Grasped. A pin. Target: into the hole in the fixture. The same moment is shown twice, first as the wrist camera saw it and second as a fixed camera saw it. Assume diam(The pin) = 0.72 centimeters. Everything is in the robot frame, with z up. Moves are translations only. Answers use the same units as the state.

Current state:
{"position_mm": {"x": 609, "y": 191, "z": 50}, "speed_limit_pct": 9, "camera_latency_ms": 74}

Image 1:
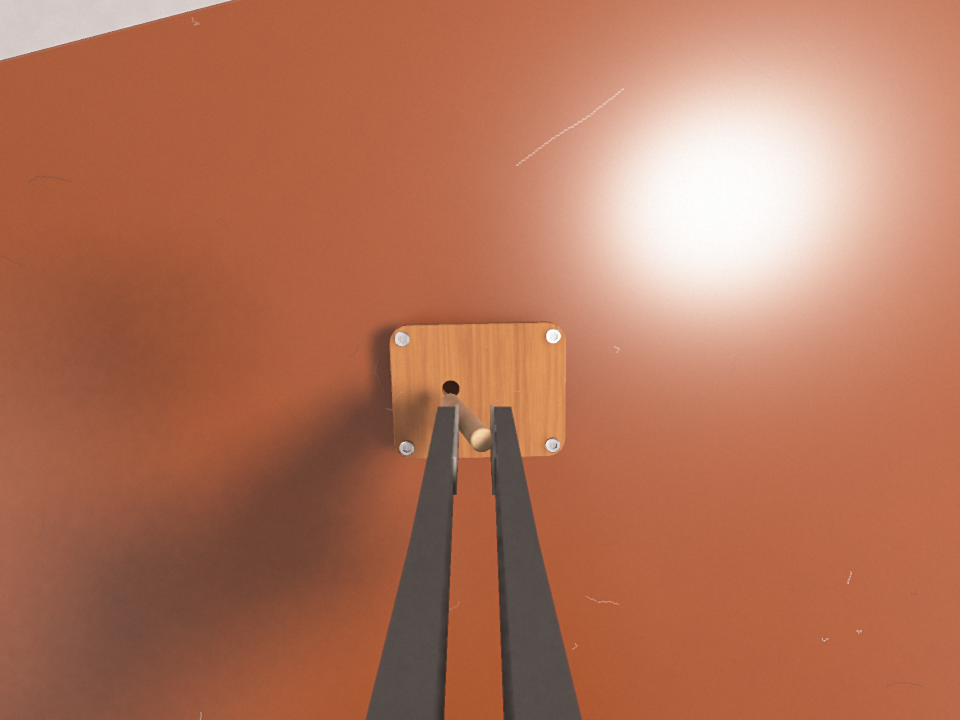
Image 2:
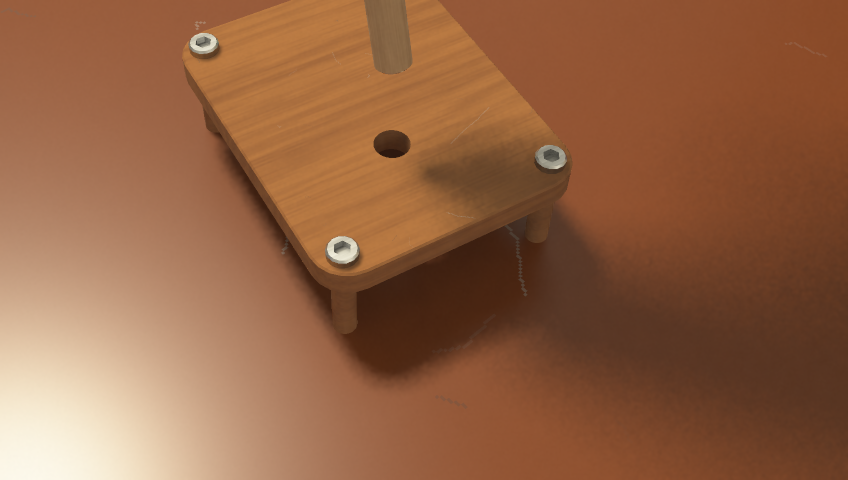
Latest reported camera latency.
74 ms
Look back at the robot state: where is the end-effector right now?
{"x": 609, "y": 191, "z": 50}
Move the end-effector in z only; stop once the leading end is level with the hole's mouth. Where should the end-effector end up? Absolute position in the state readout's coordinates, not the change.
{"x": 609, "y": 191, "z": 29}
